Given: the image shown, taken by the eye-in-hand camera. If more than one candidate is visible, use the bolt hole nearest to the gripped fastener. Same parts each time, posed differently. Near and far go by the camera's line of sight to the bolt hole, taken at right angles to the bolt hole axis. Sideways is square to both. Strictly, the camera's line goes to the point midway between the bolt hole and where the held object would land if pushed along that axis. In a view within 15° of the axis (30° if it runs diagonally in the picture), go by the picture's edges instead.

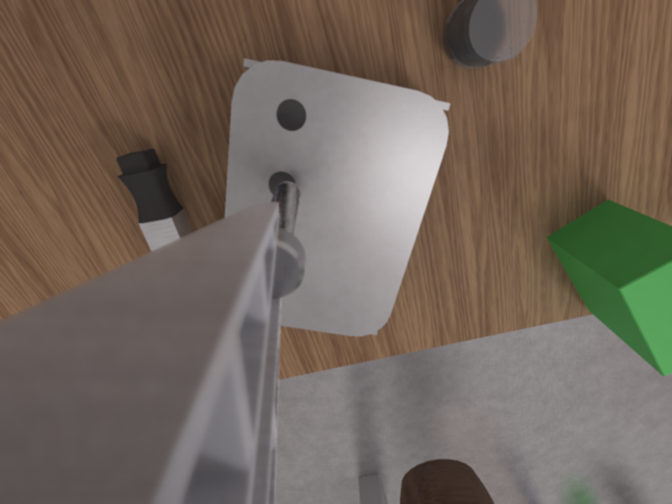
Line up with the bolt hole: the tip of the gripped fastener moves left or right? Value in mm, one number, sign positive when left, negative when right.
3.9

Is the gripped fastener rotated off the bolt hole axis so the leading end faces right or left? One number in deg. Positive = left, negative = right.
2.3

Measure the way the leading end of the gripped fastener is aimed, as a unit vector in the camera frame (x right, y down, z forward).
[0.00, -0.53, 0.85]

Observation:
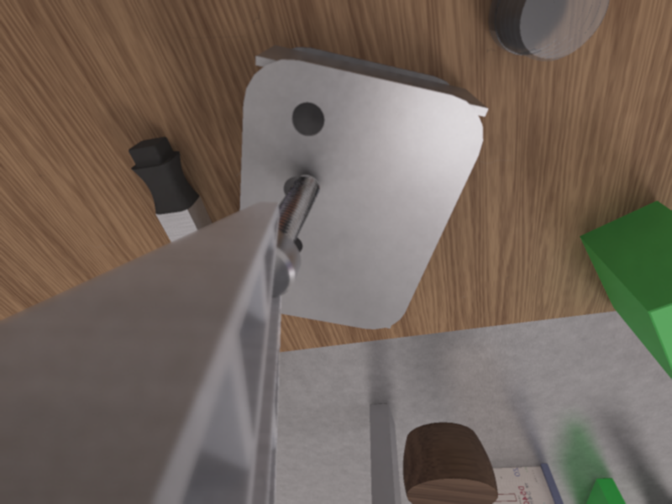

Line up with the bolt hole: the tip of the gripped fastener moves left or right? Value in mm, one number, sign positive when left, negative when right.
3.6

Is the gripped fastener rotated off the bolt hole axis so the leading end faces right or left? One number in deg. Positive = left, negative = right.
-7.2

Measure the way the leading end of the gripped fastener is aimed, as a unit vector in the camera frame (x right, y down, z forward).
[0.19, -0.57, 0.80]

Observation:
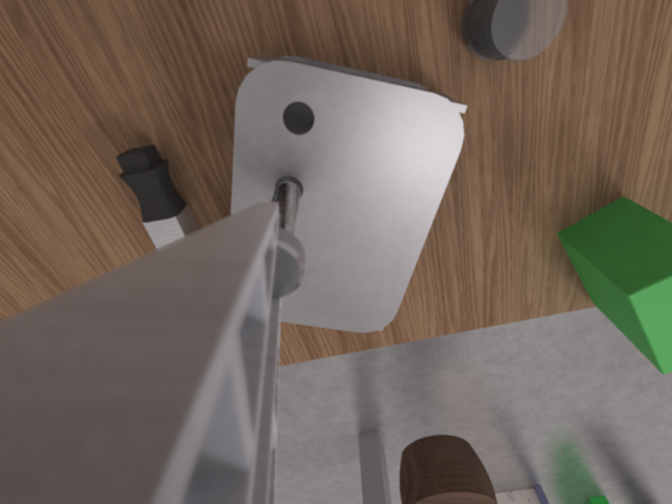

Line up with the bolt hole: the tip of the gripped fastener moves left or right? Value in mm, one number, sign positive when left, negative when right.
0.0

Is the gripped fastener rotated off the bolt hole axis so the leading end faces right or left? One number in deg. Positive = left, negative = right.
0.0

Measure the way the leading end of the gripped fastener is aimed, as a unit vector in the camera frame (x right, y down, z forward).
[0.00, -0.53, 0.85]
